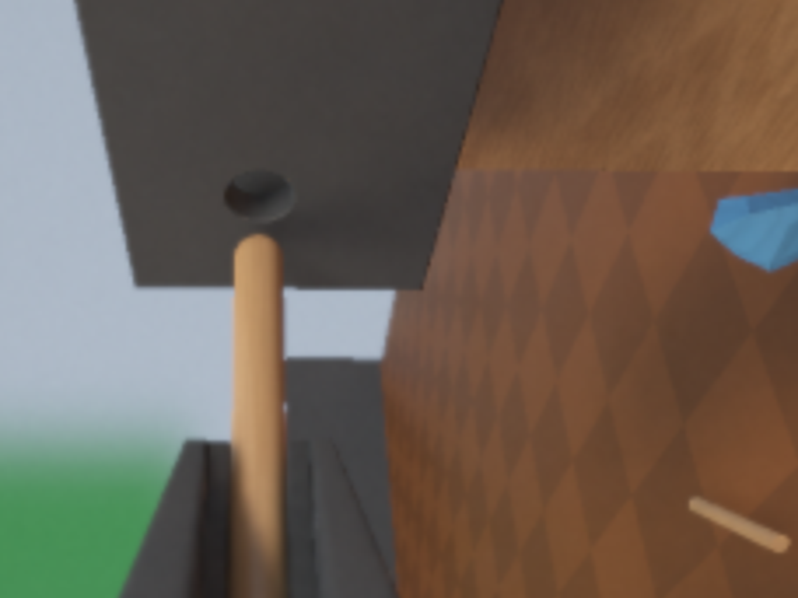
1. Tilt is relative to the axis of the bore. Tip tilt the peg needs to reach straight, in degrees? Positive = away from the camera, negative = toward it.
-2°

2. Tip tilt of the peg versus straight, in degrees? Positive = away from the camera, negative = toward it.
+2°

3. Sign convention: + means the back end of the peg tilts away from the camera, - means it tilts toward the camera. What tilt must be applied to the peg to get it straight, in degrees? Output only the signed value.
+2

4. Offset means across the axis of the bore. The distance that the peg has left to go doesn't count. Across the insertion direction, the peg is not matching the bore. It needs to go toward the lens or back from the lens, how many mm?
Toward the lens, 4.7 mm.
